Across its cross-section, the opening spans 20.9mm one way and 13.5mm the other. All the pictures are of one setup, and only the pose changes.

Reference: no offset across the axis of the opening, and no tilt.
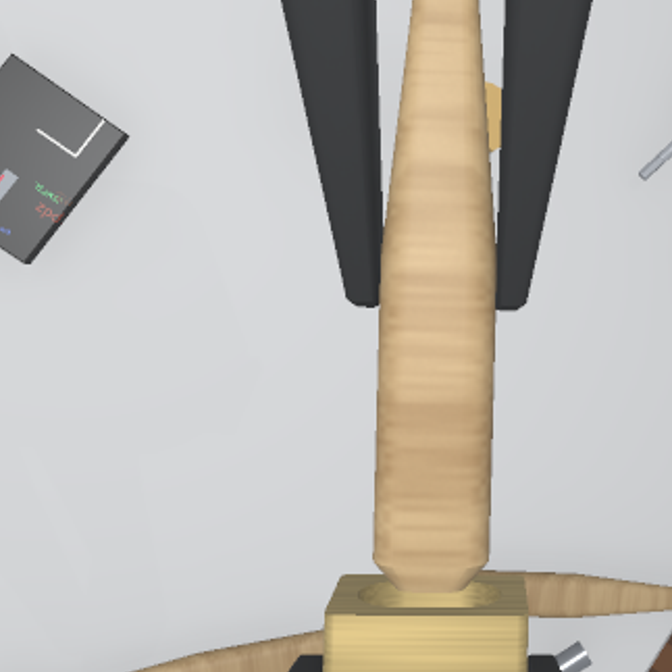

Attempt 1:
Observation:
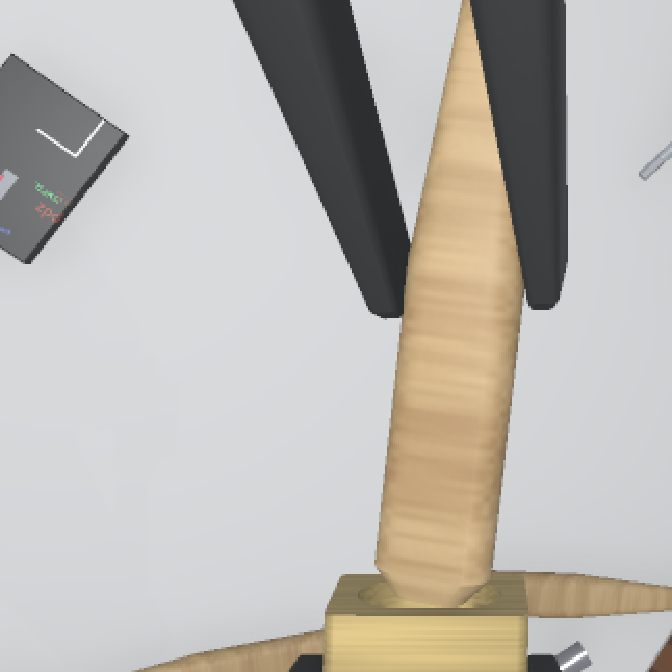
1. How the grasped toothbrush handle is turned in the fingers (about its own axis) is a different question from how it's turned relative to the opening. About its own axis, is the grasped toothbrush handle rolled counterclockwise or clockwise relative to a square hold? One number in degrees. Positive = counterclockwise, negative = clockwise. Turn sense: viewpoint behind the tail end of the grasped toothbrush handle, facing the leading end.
-0.2
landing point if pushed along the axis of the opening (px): x=429, y=602

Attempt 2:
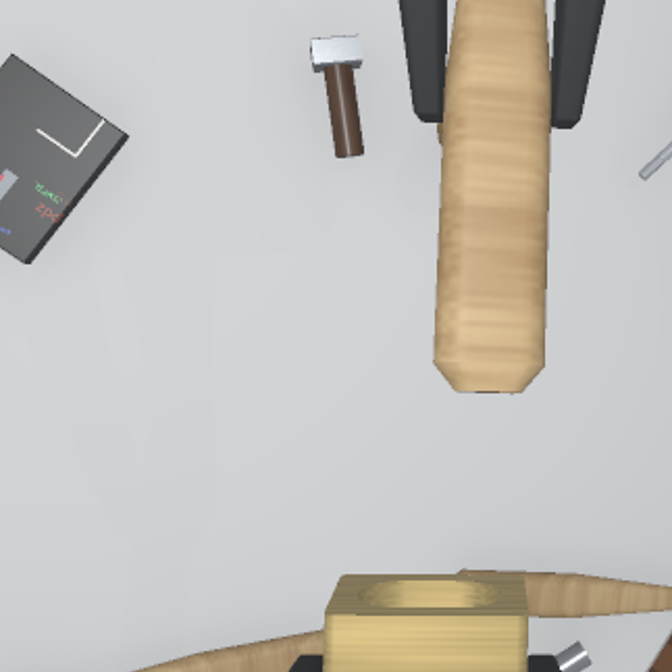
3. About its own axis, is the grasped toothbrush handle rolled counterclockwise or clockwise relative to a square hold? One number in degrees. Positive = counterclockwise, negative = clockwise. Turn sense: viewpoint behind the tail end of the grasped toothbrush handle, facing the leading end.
7.9
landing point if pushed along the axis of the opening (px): x=483, y=584

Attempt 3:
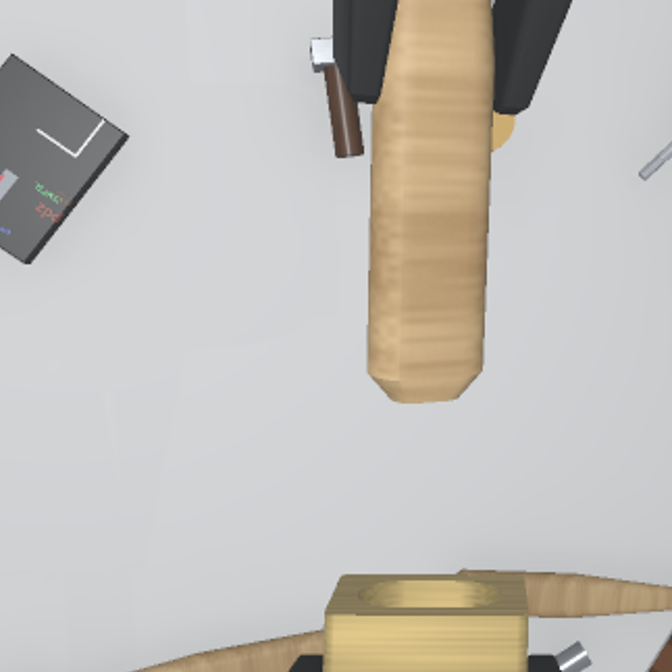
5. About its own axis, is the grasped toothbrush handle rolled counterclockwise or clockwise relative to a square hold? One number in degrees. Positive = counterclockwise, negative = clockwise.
0.2
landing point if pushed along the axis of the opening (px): x=419, y=596
